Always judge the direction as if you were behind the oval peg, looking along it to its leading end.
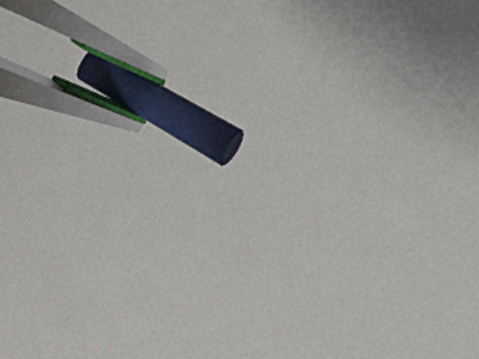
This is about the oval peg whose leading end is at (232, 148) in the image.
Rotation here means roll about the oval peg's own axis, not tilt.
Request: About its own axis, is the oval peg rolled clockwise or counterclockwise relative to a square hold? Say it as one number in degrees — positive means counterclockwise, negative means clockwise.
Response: 7
